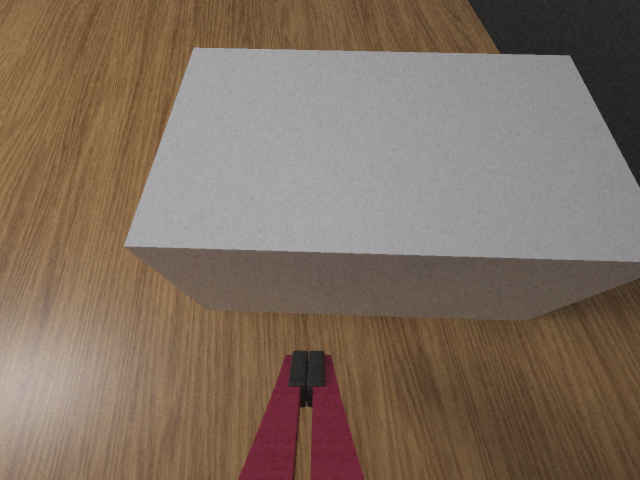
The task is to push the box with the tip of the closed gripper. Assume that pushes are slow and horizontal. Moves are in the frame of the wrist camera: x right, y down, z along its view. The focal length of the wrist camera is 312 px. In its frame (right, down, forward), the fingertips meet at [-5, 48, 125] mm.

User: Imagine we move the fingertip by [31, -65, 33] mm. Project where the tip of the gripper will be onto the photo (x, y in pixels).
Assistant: [372, 207]

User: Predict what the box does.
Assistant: It slides along with almost no turn.

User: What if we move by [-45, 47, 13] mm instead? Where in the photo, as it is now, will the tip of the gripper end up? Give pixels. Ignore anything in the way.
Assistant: [207, 455]

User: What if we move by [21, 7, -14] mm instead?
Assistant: [366, 397]

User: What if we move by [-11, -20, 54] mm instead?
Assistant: [293, 289]

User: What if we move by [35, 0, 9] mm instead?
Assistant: [391, 352]

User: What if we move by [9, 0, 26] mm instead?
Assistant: [329, 339]

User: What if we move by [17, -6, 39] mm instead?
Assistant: [342, 320]

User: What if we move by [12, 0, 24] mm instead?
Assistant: [335, 341]
